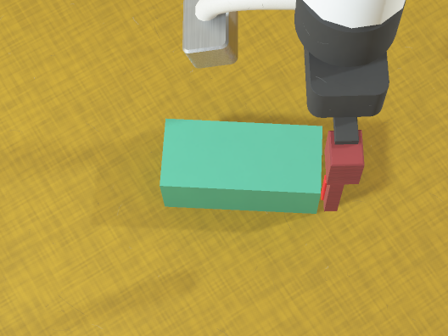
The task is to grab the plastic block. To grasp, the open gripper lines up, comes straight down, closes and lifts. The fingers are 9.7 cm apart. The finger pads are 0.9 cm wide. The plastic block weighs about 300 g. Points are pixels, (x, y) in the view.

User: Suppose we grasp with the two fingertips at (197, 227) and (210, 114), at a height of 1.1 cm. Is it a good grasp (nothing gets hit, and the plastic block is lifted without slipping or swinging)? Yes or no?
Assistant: Yes
